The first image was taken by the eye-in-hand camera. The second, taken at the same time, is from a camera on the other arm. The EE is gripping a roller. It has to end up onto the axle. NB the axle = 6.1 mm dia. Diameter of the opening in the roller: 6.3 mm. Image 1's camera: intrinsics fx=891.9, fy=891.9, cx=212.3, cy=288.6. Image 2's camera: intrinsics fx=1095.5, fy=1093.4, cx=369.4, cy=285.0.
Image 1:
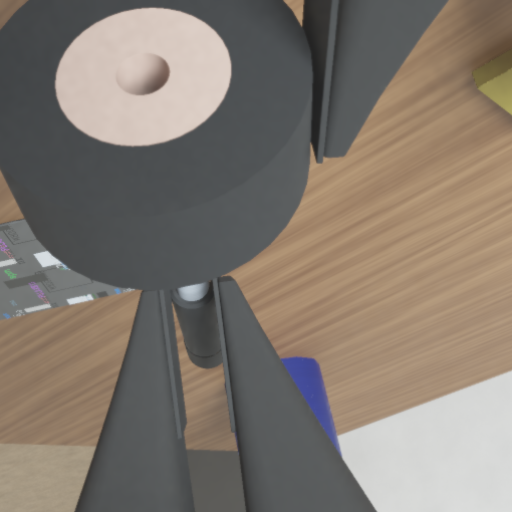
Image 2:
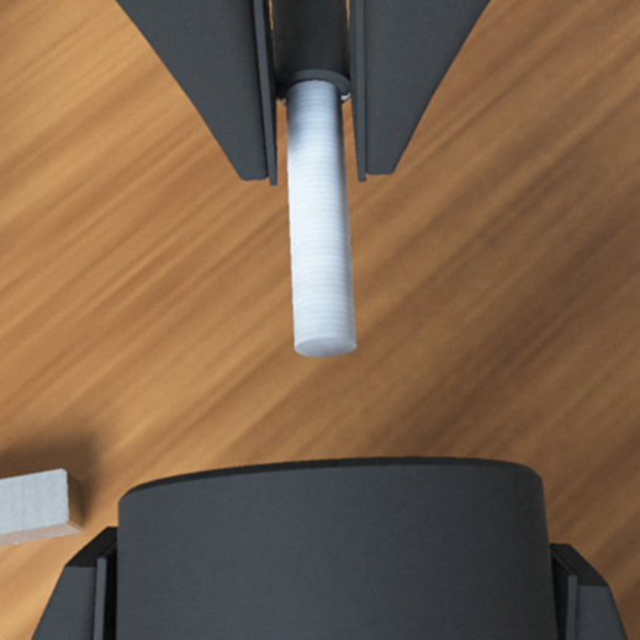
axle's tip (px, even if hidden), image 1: [173, 210]
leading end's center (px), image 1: [162, 163]
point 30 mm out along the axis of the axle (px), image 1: [144, 91]
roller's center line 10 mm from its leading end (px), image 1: [152, 115]
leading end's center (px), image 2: [331, 485]
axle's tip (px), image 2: [325, 347]
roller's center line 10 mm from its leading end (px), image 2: [336, 596]
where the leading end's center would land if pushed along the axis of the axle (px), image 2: [325, 347]
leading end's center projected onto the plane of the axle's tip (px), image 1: [174, 210]

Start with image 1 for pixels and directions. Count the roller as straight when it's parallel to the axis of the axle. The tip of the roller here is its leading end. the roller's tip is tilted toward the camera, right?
yes

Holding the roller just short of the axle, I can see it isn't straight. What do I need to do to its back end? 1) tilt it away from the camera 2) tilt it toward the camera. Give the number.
2
